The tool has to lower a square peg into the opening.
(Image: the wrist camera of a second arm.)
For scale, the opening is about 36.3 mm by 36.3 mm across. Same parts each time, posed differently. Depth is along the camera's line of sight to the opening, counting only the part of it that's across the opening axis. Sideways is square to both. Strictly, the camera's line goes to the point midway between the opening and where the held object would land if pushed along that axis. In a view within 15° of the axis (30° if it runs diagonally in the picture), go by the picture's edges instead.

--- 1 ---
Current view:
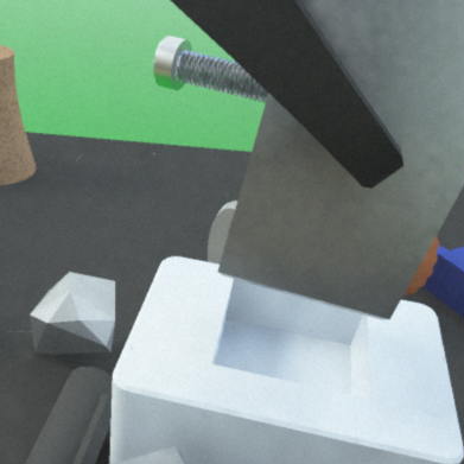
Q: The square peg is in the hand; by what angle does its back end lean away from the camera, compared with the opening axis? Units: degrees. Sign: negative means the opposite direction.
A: 3.8
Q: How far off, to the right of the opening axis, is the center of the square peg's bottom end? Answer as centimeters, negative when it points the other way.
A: -0.3
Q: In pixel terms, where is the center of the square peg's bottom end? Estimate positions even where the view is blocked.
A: (303, 259)
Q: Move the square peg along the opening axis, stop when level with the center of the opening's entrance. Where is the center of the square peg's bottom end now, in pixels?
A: (278, 346)
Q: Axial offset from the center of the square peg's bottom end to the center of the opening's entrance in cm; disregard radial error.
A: 2.5 cm

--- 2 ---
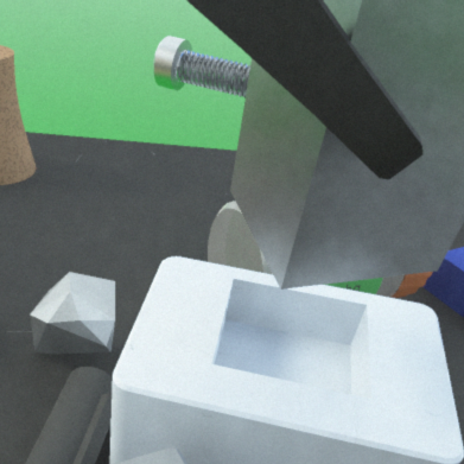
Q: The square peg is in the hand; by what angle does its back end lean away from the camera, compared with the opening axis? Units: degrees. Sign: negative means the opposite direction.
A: -7.0
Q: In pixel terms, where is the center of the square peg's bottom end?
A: (325, 232)
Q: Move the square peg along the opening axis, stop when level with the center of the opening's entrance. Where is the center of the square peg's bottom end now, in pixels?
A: (295, 332)
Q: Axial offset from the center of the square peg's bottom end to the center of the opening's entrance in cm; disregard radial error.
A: 2.8 cm

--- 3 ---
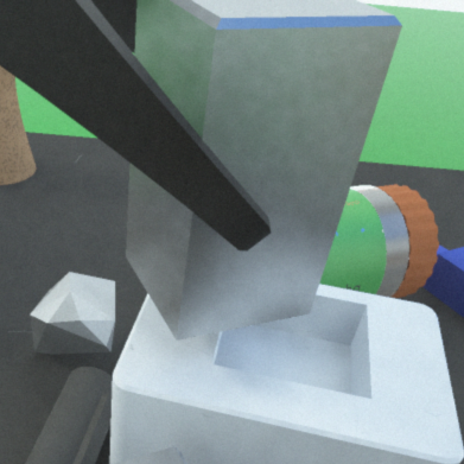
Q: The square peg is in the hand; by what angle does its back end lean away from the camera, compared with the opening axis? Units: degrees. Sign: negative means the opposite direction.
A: 0.0
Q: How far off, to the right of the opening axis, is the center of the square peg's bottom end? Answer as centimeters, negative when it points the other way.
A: -2.2
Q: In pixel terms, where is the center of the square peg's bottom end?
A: (212, 287)
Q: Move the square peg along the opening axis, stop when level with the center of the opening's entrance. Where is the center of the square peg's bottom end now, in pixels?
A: (208, 316)
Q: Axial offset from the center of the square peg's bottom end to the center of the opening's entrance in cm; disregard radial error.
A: 0.9 cm

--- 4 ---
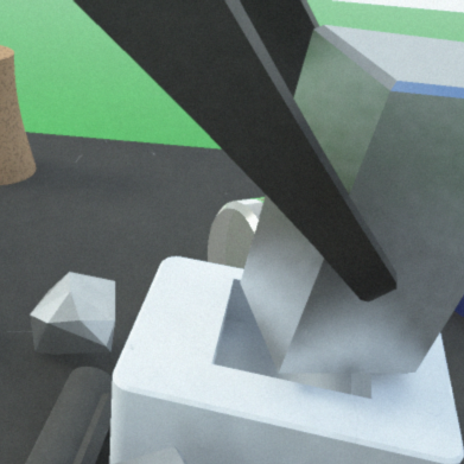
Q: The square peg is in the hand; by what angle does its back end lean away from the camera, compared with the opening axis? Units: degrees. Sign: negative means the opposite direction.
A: 1.5
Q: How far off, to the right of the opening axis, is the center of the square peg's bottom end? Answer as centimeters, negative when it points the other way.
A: 0.6
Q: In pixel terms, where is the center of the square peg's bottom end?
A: (320, 328)
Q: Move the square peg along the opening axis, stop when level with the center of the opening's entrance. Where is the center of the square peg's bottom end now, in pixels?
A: (318, 335)
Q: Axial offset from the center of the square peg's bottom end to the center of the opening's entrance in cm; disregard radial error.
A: 0.2 cm

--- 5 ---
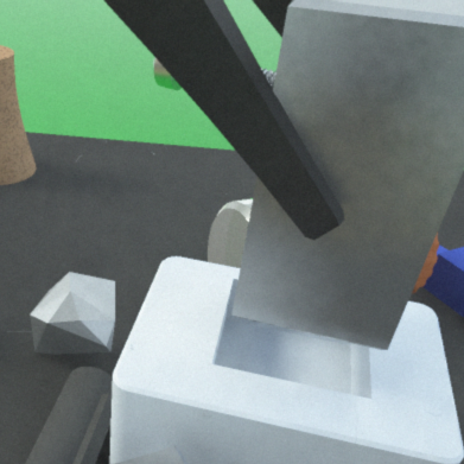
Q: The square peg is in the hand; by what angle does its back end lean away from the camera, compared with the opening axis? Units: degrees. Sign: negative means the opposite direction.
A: 1.5
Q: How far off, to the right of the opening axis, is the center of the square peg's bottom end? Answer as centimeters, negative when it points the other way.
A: 0.2
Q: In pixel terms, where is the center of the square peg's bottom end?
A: (313, 295)
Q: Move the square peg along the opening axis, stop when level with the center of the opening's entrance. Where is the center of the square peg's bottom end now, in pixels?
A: (302, 329)
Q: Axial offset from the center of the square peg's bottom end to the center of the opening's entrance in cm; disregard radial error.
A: 1.1 cm

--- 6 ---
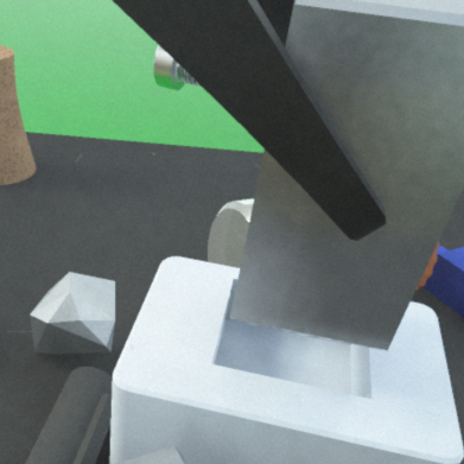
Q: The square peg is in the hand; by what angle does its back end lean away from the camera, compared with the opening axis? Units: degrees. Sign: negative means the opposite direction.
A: -0.1
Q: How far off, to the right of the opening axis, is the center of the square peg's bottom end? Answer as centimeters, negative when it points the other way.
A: 0.1
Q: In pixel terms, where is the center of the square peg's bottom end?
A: (309, 293)
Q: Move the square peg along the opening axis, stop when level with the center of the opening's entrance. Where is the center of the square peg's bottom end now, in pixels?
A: (297, 332)
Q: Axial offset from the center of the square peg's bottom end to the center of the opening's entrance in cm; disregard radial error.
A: 1.2 cm

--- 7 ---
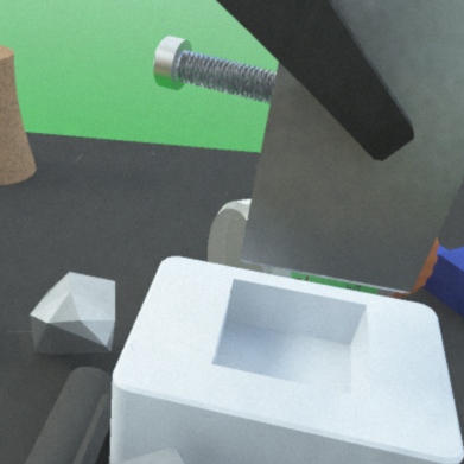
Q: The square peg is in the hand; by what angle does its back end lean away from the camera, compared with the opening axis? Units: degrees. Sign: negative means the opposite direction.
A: 0.0
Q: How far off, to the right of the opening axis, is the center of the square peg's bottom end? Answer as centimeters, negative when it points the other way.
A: 0.0
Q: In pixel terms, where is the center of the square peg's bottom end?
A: (323, 238)
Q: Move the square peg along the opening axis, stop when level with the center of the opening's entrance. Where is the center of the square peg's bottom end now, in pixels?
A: (295, 332)
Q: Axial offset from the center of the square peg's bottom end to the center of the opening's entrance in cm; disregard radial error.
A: 2.7 cm

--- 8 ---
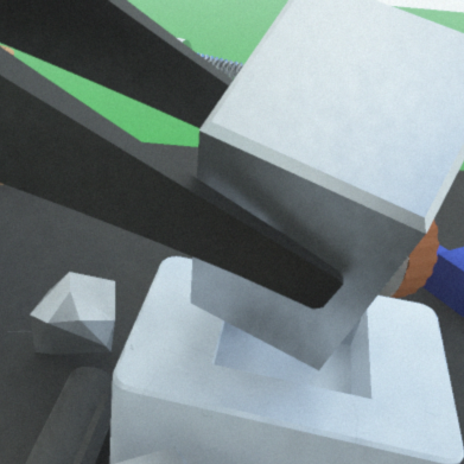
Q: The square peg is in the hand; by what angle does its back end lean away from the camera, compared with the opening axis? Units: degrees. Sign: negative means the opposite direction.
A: -29.2
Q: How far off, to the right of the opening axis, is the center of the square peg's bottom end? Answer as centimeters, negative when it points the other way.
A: -0.6
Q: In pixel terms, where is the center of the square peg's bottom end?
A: (284, 281)
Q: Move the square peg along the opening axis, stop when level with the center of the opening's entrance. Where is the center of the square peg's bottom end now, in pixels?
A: (274, 319)
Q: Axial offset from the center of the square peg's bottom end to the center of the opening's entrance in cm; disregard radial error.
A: 1.2 cm
